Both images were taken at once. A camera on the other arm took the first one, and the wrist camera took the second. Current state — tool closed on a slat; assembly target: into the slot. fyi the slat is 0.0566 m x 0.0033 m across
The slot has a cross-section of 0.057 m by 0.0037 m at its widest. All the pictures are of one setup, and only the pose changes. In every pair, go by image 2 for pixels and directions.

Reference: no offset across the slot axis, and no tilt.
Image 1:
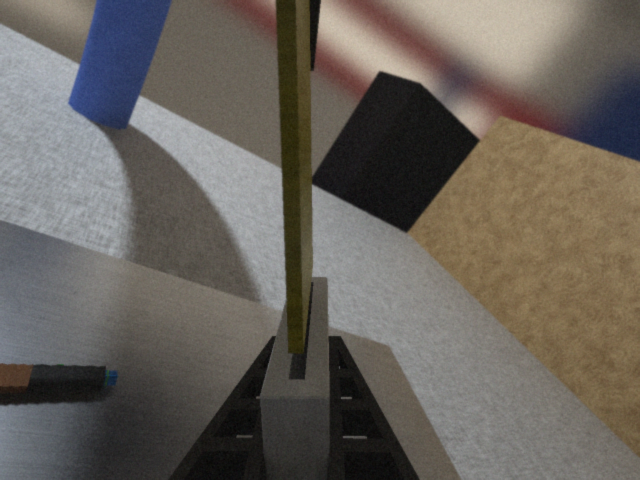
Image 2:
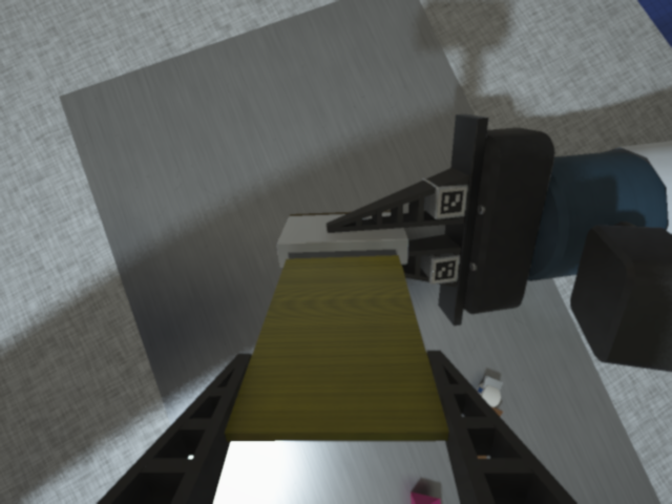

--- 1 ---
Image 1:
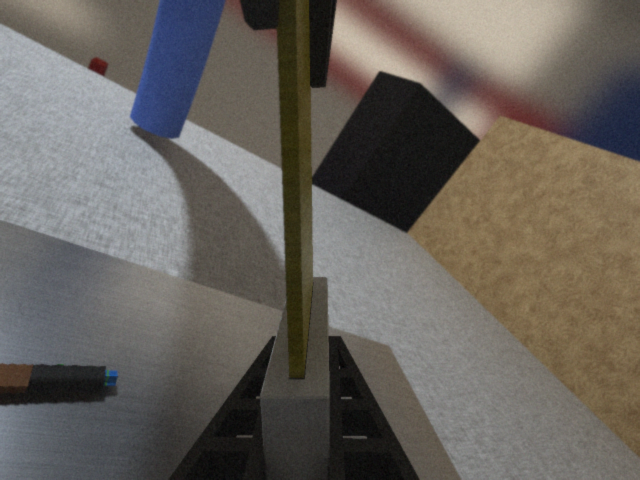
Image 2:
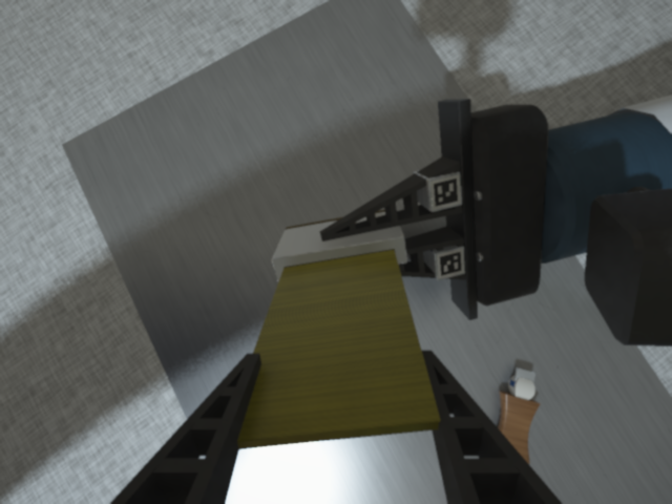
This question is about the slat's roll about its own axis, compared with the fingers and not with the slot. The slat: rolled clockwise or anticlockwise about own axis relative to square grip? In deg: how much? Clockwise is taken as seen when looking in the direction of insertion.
anticlockwise, 8 degrees

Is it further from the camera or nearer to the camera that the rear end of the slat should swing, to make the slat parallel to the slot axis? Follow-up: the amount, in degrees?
0 degrees

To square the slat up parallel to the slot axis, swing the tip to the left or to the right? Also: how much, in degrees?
0 degrees

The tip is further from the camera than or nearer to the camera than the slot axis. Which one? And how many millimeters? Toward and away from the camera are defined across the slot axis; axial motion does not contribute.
0.0 mm

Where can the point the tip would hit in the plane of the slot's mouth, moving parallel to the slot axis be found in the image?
x=338, y=261

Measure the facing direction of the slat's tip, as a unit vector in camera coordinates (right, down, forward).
[0.04, -0.43, 0.90]
